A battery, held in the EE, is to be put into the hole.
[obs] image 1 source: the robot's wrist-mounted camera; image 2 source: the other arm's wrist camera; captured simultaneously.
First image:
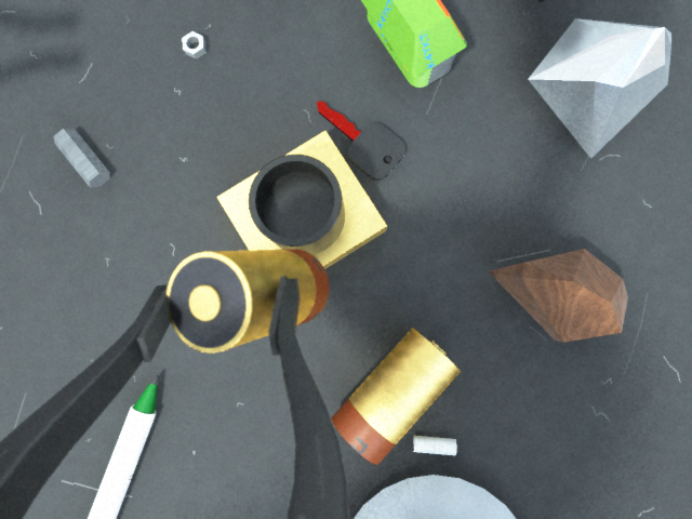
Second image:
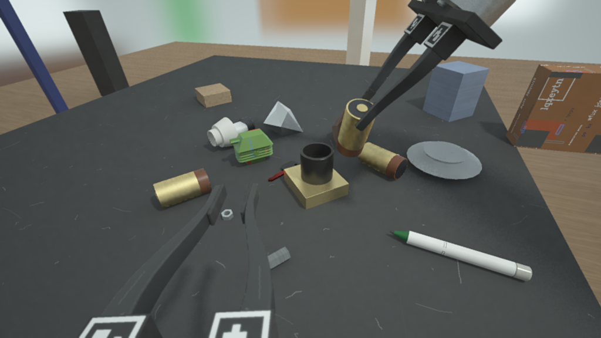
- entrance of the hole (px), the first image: (294, 199)
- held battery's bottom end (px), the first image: (294, 286)
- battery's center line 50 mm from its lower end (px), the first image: (206, 302)
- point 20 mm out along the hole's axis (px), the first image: (286, 186)
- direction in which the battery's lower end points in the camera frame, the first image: [0.35, -0.02, 0.94]
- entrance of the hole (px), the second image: (317, 150)
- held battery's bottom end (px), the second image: (349, 147)
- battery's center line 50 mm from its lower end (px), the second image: (361, 108)
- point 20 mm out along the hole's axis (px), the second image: (317, 132)
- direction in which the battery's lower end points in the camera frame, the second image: [-0.07, 0.58, 0.81]
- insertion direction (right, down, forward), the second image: [0.02, 0.82, 0.57]
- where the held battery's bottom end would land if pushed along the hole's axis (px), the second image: (348, 151)
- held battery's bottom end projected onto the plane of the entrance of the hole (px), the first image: (296, 287)
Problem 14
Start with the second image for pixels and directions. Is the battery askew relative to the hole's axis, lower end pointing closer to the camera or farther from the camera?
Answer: farther
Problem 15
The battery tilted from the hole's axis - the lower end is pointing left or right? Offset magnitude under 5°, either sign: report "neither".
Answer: left
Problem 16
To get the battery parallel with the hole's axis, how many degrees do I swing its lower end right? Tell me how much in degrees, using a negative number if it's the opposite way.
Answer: 7
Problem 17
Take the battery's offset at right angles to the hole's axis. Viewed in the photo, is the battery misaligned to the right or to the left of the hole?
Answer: Right
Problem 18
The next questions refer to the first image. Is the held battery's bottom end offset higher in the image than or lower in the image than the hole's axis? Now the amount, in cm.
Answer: lower, 3.16 cm
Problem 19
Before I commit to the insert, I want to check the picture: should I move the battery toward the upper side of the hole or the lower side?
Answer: Move it toward the upper side in the picture.
